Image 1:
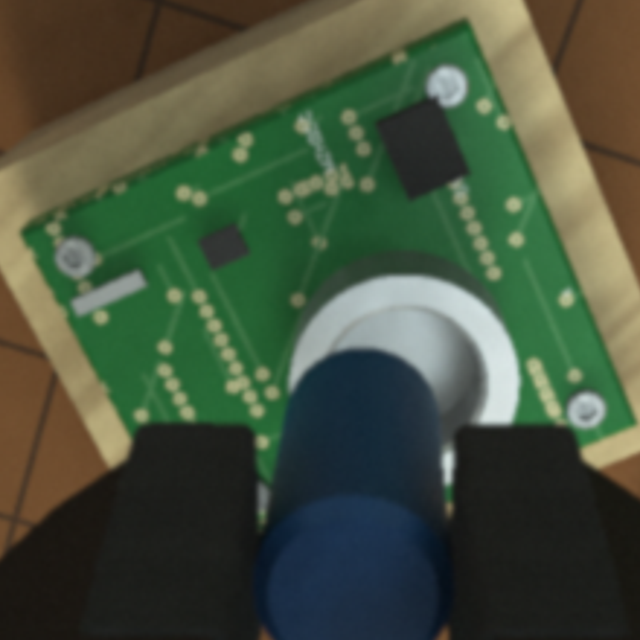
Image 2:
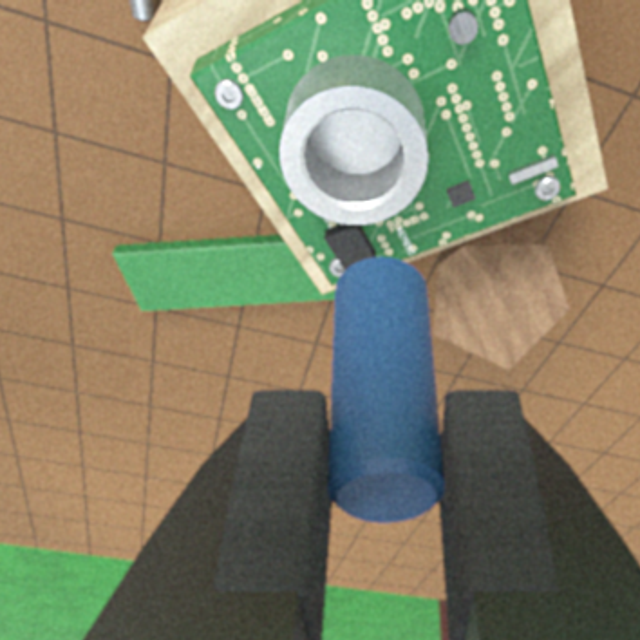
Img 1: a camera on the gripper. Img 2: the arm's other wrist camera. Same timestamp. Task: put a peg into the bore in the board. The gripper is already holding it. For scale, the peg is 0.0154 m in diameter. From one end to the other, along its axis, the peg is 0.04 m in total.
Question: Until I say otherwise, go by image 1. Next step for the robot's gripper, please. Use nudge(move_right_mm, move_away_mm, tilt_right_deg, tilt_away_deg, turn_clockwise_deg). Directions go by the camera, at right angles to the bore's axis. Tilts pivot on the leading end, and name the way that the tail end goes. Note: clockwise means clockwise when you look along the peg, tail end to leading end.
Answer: nudge(4.7, 6.8, 1, 1, 0)

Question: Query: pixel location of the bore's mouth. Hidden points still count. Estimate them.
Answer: [404, 386]

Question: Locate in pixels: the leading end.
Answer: [362, 416]

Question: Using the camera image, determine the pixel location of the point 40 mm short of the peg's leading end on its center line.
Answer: [352, 594]

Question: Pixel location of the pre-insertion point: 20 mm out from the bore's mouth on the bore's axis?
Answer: [409, 447]

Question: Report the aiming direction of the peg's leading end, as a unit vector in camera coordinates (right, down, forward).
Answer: [0.03, -0.33, 0.94]

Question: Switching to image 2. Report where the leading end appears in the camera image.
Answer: [380, 289]

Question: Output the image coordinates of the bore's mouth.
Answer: [354, 161]

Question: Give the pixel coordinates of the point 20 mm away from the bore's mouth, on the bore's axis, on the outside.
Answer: [350, 226]

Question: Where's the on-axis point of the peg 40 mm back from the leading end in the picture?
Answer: [386, 496]

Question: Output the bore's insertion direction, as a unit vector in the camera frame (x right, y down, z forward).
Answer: [0.00, -0.79, 0.62]

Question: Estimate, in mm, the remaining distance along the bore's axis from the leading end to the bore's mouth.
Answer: 28 mm

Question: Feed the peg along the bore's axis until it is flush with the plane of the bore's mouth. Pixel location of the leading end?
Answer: [381, 193]

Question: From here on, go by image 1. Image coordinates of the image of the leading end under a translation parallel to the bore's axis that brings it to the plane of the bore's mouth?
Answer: [362, 334]

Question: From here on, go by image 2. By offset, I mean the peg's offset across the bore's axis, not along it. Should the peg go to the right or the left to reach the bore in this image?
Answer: The left
